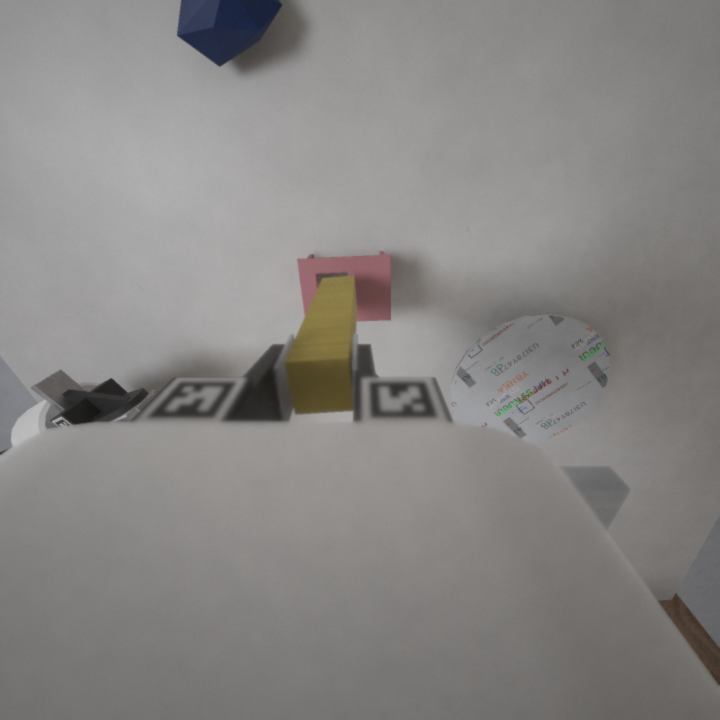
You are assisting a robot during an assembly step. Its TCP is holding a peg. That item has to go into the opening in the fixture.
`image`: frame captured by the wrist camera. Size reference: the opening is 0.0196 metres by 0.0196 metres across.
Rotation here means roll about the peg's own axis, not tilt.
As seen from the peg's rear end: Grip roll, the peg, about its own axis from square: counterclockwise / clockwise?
counterclockwise
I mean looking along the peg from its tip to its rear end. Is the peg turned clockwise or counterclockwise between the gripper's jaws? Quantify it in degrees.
clockwise, 4 degrees
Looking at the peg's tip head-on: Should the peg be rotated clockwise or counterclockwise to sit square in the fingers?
counterclockwise
